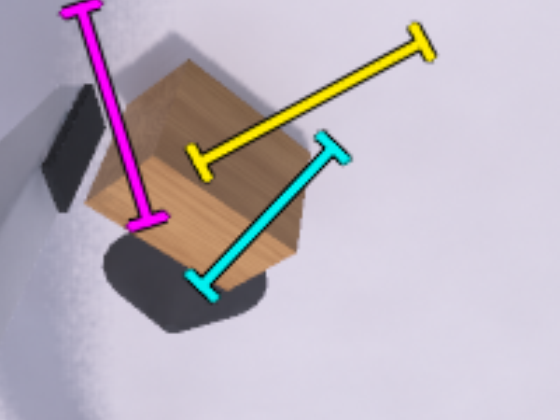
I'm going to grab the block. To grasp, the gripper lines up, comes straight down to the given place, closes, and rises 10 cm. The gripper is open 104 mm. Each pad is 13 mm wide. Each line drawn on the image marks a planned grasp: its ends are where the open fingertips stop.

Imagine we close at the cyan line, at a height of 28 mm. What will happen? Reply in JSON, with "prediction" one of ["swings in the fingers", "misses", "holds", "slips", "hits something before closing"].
{"prediction": "holds"}
